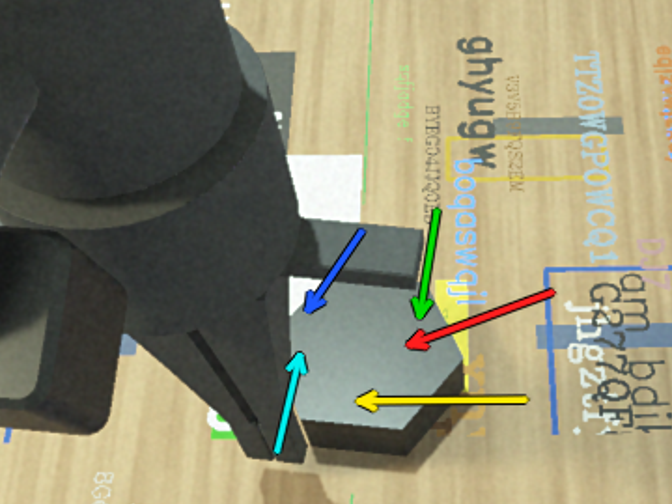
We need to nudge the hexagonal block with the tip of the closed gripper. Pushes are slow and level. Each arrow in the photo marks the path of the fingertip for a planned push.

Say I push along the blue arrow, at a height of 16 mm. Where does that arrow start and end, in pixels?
From [361, 231] to [308, 309]

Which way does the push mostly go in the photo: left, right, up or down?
down

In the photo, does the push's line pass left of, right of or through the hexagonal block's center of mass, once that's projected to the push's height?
Left of it

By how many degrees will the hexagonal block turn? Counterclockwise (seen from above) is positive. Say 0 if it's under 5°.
17
